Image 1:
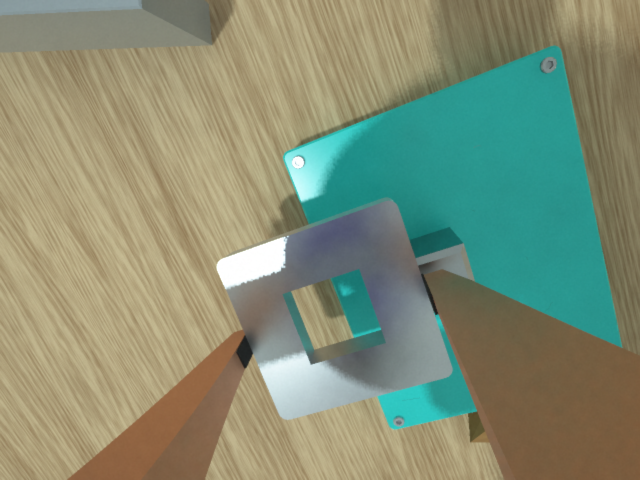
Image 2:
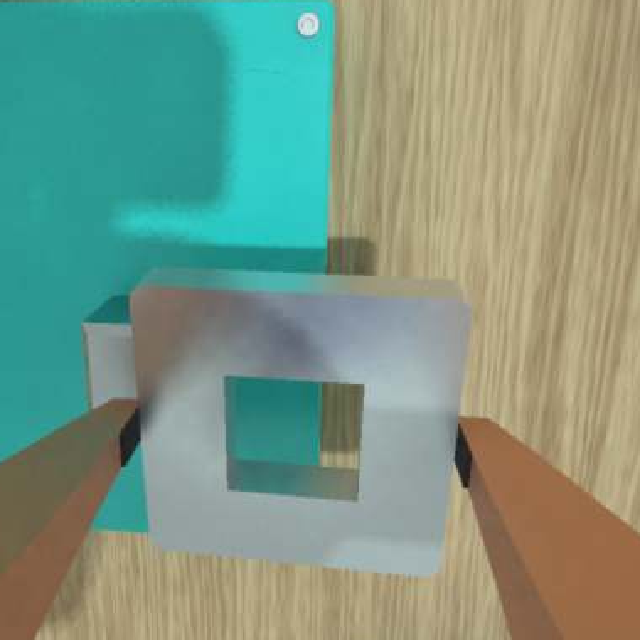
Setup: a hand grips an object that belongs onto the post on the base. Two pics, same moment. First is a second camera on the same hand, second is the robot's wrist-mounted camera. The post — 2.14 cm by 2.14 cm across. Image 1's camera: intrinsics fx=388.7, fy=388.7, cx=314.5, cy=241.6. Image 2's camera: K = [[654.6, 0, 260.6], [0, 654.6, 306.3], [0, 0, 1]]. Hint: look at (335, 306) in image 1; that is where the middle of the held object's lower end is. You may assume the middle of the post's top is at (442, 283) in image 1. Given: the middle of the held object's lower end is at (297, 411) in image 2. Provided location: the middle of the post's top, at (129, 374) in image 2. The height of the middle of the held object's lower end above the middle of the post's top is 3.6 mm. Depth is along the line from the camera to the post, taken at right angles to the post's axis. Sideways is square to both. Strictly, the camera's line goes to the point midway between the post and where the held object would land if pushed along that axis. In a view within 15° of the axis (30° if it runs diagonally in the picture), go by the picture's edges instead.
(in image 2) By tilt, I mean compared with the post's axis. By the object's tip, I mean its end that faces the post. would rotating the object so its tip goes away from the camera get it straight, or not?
yes
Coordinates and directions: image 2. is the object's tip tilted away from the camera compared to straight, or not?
no
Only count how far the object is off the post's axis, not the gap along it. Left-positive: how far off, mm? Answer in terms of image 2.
-36 mm
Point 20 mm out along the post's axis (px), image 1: (455, 310)
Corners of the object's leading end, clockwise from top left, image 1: (225, 254), (391, 194), (447, 358), (287, 402)
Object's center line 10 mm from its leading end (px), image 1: (334, 317)
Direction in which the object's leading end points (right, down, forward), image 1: [0.11, -0.20, 0.97]
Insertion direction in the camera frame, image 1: [0.11, -0.29, 0.95]
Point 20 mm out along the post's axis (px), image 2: (96, 416)
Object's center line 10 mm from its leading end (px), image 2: (292, 437)
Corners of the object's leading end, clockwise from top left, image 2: (146, 266), (464, 279), (434, 541), (164, 515)
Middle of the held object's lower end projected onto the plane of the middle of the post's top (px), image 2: (298, 403)
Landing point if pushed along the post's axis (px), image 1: (336, 301)
